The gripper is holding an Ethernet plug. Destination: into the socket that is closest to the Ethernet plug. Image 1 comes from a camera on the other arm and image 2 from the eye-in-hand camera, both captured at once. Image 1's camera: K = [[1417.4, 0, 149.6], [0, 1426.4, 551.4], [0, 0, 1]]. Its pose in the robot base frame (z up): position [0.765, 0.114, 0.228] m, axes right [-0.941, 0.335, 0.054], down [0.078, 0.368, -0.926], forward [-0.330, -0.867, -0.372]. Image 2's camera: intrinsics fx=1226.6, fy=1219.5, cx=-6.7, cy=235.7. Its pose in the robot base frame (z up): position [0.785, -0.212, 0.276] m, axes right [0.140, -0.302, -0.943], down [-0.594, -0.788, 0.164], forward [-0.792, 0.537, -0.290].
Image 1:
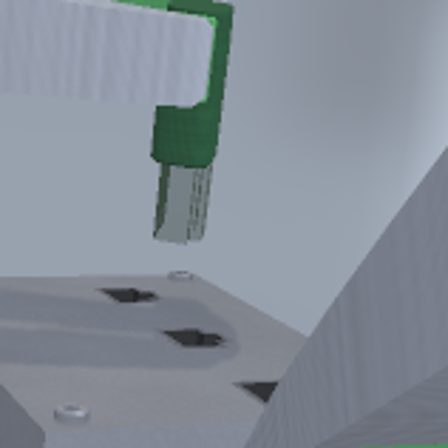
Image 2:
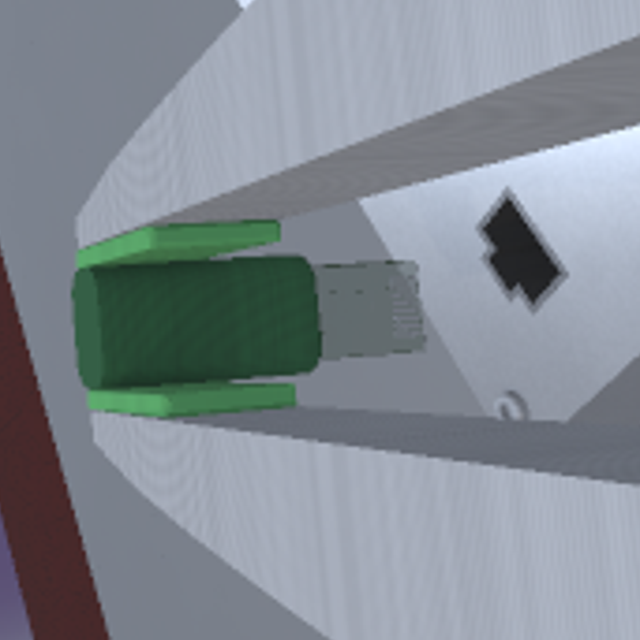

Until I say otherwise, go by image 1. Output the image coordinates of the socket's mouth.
(126, 295)
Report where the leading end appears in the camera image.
(174, 234)
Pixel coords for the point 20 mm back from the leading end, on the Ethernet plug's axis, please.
(186, 131)
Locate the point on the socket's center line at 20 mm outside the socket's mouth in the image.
(131, 192)
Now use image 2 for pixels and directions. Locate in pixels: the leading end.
(407, 306)
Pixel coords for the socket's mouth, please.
(520, 250)
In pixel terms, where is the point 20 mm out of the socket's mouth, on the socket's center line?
(383, 278)
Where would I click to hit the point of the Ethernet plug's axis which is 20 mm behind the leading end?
(262, 316)
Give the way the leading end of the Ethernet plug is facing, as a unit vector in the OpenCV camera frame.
[0.98, -0.05, 0.21]
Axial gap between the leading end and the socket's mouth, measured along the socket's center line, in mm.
12.0 mm
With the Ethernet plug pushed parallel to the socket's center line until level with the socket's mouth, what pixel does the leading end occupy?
(485, 290)
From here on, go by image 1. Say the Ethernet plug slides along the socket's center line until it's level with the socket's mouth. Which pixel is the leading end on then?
(171, 294)
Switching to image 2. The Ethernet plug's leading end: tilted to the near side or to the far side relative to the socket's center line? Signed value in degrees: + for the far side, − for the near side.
-4
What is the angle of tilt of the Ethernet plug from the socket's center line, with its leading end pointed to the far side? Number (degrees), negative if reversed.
-4
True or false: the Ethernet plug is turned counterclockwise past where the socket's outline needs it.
False
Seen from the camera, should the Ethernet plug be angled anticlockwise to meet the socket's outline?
Yes
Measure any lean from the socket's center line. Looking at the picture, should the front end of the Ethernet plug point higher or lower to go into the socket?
higher
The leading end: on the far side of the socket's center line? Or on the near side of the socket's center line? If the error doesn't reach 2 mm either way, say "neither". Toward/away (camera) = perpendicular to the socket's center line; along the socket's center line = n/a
Far side
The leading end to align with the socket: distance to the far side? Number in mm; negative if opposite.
-8.4
